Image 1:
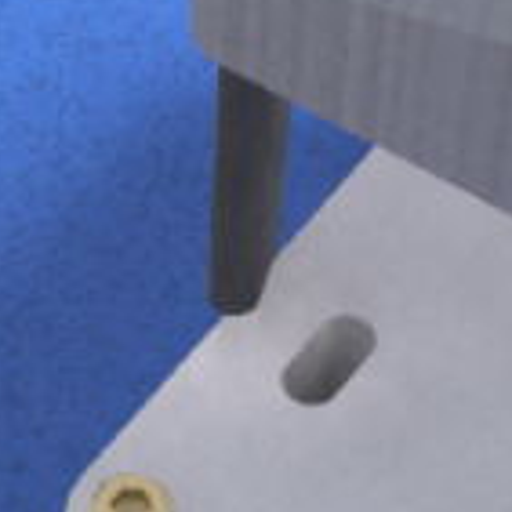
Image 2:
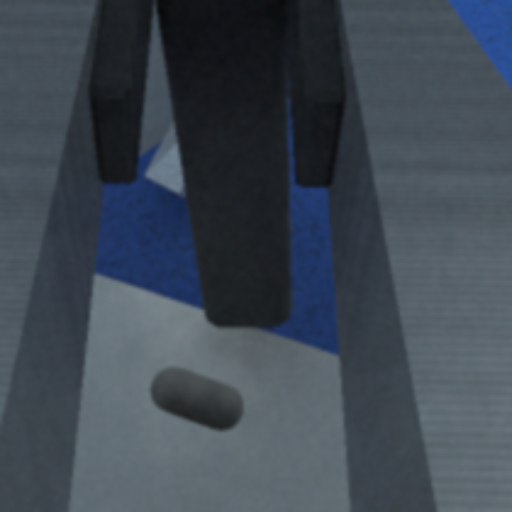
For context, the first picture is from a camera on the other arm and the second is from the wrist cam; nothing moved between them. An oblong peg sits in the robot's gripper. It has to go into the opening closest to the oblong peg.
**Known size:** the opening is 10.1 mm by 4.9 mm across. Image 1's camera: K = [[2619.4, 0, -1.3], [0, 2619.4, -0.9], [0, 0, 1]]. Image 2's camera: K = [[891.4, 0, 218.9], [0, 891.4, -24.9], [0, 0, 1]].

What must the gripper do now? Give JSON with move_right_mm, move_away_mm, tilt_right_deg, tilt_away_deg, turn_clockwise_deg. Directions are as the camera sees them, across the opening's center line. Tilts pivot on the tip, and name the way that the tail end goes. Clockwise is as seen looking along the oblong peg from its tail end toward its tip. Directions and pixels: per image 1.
{"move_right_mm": 7.5, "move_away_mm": -7.3, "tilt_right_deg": -1, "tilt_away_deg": 5, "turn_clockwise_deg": 19}
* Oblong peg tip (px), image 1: (242, 269)
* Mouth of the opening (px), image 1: (329, 359)
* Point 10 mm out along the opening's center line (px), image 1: (334, 286)
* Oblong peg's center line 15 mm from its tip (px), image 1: (249, 168)
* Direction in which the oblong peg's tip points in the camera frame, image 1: [0.04, 0.61, 0.79]
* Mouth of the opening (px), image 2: (197, 398)
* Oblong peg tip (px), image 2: (248, 309)
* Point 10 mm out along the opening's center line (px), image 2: (196, 351)
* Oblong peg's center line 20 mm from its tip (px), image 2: (239, 209)
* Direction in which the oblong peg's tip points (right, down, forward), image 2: [0.06, 0.73, 0.68]
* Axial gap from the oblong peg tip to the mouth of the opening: 2 mm
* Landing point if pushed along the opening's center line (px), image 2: (247, 317)
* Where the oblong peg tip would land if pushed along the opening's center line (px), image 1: (242, 282)
